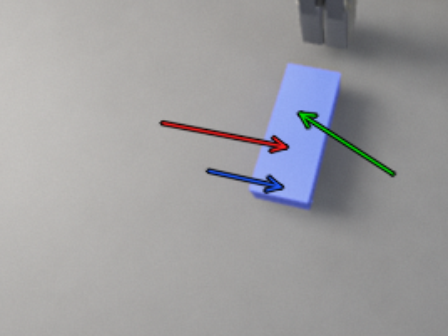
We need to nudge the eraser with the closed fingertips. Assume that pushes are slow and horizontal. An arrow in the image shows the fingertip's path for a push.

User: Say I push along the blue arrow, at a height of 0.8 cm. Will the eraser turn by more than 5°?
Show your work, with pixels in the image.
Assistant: The push goes from [208, 171] to [280, 186].
In the image, it goes mostly right.
The center of mass is at [298, 134].
The push's line passes below the center of mass.
Pushing right, below the center of mass, turns it counterclockwise.
Answer: Yes.
